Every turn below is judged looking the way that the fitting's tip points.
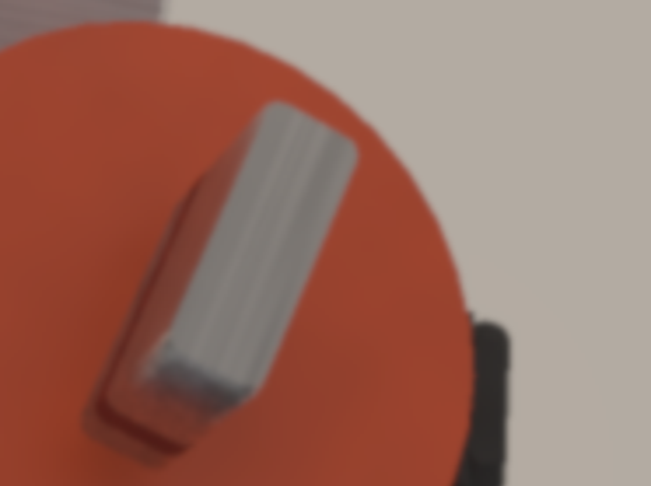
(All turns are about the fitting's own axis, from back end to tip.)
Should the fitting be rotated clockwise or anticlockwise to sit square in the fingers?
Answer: clockwise
